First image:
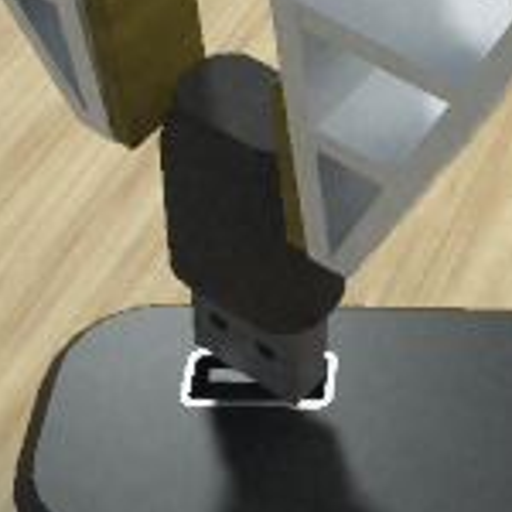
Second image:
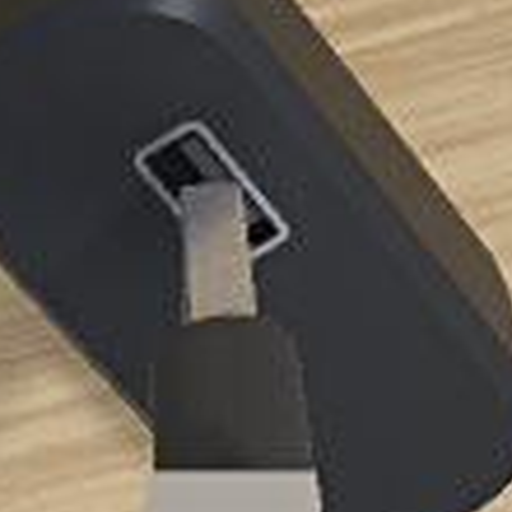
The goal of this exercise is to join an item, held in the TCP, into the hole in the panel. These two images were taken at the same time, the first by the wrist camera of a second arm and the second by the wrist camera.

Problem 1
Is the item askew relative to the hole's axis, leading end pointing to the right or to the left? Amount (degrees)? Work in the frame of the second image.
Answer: 1° left
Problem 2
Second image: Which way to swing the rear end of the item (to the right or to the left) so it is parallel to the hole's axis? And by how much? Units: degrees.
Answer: 1° left
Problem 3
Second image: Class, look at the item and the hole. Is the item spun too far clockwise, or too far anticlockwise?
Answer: clockwise
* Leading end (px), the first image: [260, 359]
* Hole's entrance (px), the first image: [259, 378]
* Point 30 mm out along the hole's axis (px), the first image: [234, 151]
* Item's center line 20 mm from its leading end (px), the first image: [255, 211]
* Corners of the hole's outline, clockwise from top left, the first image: [196, 355], [330, 357], [324, 401], [187, 400]
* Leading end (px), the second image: [210, 244]
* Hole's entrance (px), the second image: [212, 196]
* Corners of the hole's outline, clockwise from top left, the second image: [139, 158], [194, 126], [282, 232], [229, 264]
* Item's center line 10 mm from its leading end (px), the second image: [221, 370]
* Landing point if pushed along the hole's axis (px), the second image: [207, 204]
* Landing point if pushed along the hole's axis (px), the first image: [263, 384]
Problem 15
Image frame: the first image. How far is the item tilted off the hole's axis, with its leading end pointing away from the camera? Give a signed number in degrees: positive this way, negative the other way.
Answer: 1
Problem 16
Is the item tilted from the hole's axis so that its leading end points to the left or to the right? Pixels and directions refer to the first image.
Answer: Left
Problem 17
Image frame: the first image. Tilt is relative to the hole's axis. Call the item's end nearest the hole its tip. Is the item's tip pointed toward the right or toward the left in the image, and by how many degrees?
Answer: Toward the left, 3°
